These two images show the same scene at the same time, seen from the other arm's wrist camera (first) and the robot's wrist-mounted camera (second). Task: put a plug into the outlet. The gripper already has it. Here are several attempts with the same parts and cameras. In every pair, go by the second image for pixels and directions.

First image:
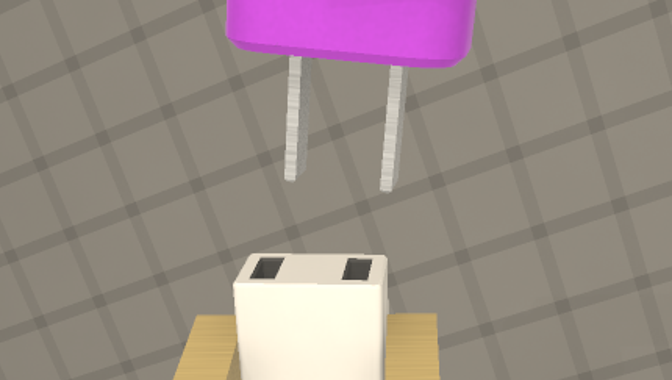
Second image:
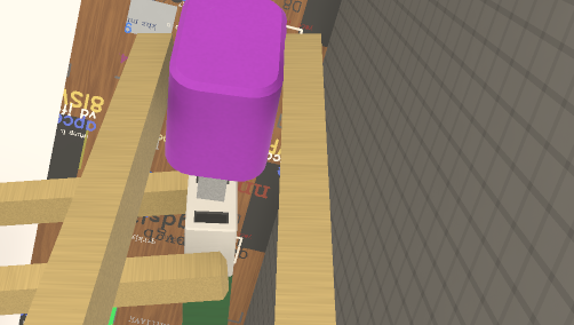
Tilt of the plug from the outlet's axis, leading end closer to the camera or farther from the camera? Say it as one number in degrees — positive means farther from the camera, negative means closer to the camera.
5
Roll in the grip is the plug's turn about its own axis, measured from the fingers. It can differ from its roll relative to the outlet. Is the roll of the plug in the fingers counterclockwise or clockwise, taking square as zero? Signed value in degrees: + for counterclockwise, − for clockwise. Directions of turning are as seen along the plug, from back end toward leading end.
-1
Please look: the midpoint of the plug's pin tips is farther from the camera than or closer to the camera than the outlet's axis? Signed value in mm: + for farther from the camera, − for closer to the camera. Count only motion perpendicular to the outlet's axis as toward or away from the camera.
-4.5

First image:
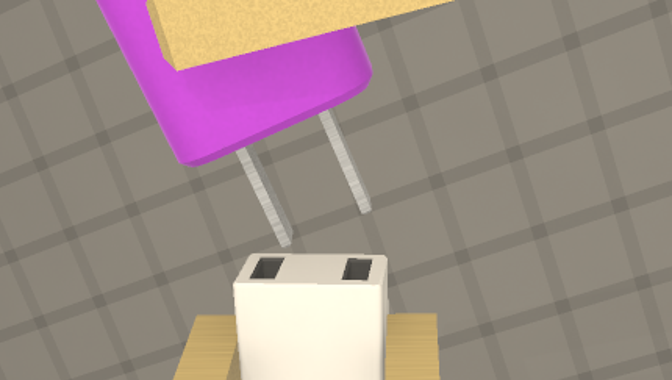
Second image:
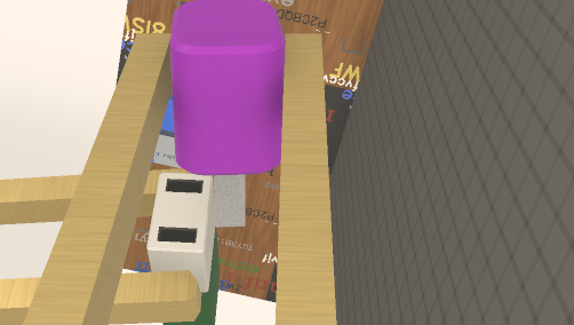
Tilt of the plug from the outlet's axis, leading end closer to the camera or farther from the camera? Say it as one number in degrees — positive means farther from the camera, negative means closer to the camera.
-22
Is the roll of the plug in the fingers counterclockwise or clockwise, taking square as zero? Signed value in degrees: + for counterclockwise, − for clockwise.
7
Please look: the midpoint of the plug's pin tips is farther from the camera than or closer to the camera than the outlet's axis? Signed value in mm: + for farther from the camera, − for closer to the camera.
-2.8

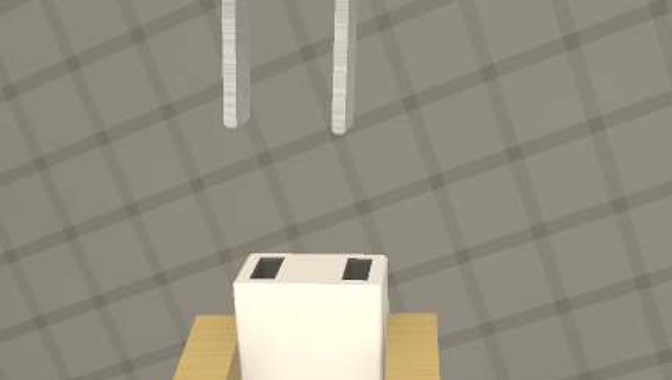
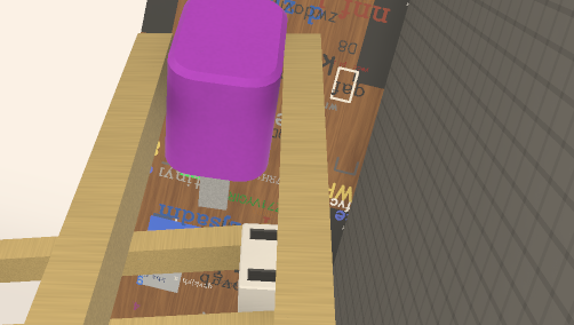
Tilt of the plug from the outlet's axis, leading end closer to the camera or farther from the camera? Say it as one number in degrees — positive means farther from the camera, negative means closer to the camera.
3
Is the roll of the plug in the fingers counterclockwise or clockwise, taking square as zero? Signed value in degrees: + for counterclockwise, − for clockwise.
-2
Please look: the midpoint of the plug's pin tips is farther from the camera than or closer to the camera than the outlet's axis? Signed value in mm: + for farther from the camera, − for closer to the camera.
0.5

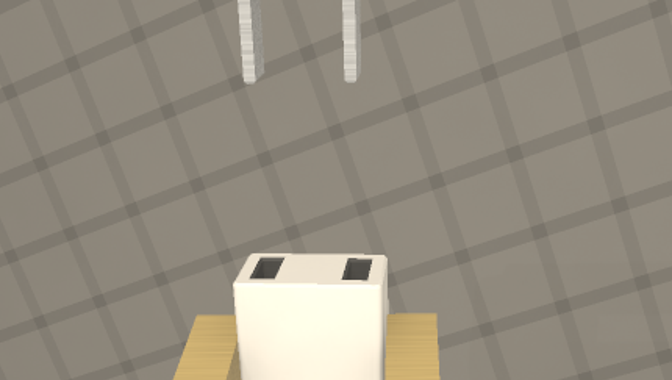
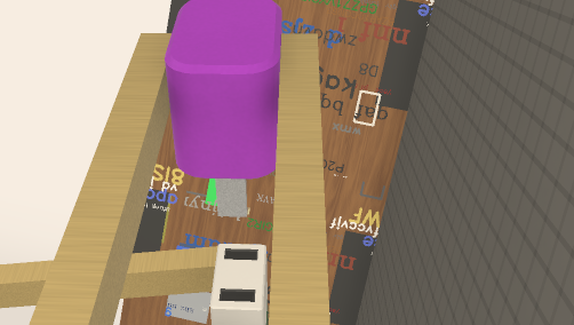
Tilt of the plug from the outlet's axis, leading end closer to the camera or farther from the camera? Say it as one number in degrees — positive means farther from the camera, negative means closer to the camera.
0
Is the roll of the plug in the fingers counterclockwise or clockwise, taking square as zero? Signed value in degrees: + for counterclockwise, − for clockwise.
0
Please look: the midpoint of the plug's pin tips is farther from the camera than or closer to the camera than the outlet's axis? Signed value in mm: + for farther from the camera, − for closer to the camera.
0.0
